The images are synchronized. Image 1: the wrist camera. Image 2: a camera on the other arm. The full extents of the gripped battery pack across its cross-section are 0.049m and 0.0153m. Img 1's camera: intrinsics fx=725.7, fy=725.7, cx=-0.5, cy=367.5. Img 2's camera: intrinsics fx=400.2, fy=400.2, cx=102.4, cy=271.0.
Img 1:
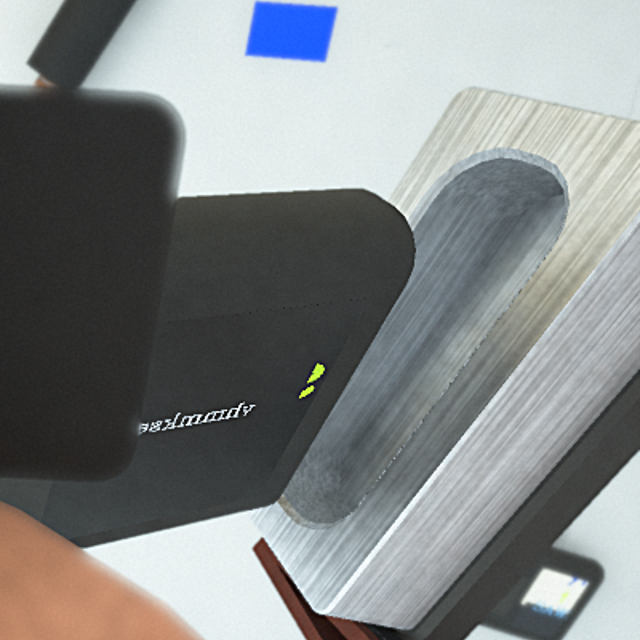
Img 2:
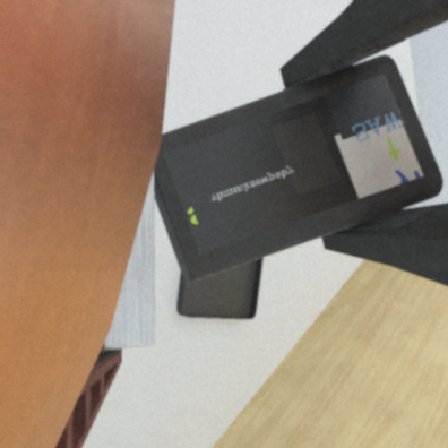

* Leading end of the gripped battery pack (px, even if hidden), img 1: [301, 364]
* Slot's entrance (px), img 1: [390, 350]
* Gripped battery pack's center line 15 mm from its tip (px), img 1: [208, 379]
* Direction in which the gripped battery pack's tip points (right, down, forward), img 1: [0.93, -0.12, 0.34]
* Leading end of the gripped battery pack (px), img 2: [163, 213]
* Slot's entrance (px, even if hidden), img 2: [137, 233]
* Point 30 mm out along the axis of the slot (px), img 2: [222, 231]
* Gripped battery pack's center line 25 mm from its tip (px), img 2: [235, 187]
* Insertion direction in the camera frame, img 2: [-0.98, 0.04, -0.21]
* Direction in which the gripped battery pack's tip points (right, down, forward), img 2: [-0.94, 0.33, 0.03]
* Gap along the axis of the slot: 9.5 mm
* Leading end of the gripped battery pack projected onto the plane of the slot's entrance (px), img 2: [135, 213]
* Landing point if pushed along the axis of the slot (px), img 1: [355, 382]
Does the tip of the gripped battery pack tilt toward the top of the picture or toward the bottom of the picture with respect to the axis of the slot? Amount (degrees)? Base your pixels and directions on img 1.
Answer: 20.7 deg up
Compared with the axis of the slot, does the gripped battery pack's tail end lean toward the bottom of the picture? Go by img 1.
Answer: Yes
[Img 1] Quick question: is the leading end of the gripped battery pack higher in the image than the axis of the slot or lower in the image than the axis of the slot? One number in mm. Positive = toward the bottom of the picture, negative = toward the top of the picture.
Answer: +5.6
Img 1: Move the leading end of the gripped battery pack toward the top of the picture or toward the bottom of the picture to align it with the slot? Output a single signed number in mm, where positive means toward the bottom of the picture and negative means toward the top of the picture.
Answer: -5.6
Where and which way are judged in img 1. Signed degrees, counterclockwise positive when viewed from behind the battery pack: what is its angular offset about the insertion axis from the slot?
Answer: -10.0
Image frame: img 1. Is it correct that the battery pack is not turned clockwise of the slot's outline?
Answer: No
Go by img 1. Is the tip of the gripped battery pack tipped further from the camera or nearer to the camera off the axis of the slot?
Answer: Further
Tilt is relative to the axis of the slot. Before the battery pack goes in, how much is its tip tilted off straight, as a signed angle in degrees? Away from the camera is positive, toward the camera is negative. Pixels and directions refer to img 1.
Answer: +6.8°
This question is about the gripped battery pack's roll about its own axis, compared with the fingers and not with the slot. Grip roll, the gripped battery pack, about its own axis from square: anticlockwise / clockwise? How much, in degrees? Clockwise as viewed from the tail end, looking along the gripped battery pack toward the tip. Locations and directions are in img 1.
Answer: 13.5 deg clockwise
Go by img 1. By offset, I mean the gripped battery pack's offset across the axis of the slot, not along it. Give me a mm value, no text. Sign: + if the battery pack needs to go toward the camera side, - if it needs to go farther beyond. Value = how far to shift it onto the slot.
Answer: 3.4
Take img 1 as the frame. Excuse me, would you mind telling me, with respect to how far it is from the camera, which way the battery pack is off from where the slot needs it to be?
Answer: Too far from the camera
